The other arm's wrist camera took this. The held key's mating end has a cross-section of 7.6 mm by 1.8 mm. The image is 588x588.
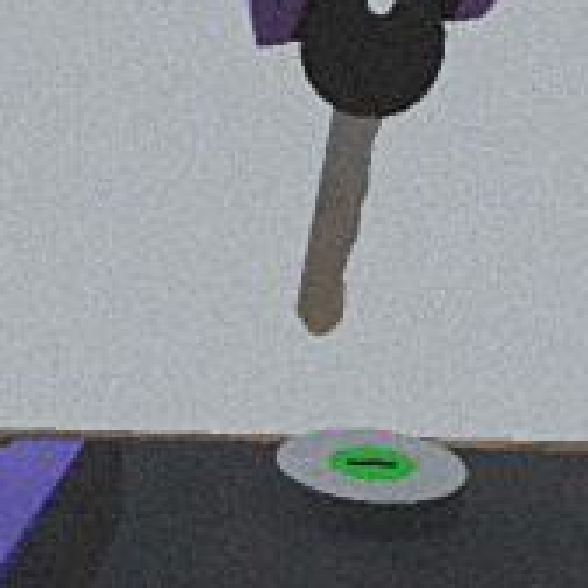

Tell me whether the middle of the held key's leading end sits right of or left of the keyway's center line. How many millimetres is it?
left, 10.2 mm

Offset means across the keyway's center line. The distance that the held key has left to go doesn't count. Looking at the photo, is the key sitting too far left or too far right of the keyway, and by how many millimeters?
Too far left, 10.2 mm

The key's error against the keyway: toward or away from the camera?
Toward

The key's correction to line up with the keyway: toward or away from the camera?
Away

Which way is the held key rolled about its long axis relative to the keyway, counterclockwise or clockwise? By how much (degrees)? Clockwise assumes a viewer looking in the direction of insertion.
Hard to tell from this view: somewhere between 19 deg clockwise and 13 deg counterclockwise. A closer look or another angle would help.

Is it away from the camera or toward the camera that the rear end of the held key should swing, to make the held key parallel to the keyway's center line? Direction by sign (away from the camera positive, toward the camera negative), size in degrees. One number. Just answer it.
-8

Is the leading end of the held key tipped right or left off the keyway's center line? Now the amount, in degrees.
left, 5 deg

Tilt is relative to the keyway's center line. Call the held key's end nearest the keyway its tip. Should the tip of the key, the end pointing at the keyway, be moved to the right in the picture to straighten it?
Yes

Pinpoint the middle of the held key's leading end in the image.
[316, 334]

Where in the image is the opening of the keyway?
[371, 463]

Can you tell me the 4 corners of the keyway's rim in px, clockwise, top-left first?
[345, 460], [395, 461], [398, 467], [347, 465]

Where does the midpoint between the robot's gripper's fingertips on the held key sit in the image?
[365, 16]

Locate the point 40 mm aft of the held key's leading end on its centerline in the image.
[367, 64]

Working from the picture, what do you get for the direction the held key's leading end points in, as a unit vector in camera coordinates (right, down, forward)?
[-0.18, 0.95, 0.24]

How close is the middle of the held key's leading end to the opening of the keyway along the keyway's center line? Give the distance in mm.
21.1 mm

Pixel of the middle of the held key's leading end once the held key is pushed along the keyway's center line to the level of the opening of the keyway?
[304, 464]

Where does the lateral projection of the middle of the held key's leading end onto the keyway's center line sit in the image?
[385, 334]

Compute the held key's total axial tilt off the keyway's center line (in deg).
10 deg
